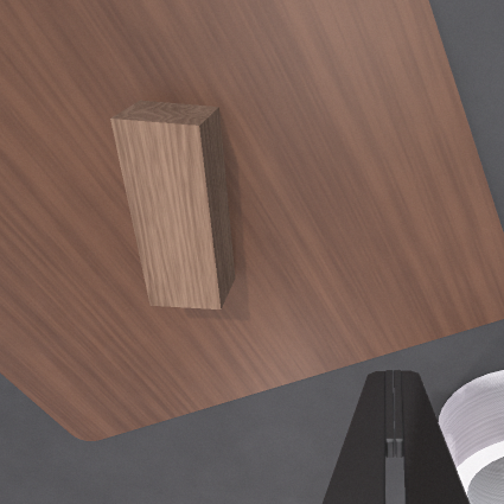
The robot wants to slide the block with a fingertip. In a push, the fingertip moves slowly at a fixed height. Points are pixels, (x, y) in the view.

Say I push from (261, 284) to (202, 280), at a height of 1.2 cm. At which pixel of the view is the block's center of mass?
(182, 211)

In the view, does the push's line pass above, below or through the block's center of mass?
Below it

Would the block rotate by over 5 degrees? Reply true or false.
true
